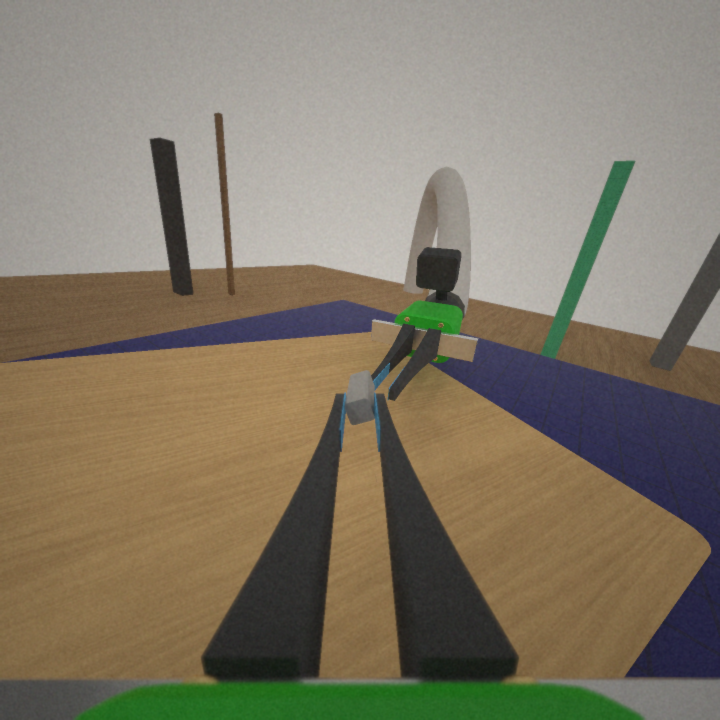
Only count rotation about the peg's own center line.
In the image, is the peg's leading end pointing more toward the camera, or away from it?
away

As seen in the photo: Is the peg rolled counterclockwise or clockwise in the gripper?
counterclockwise
